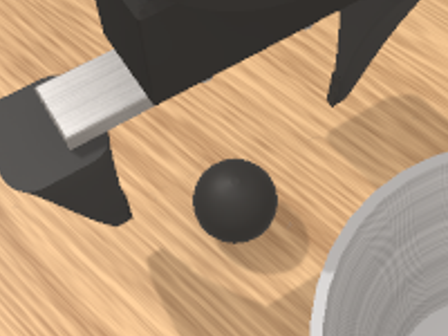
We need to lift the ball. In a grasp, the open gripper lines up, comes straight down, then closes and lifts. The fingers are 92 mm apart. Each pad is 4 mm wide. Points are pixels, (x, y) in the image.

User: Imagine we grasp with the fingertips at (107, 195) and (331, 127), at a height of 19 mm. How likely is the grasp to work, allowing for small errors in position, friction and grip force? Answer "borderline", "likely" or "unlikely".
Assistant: unlikely
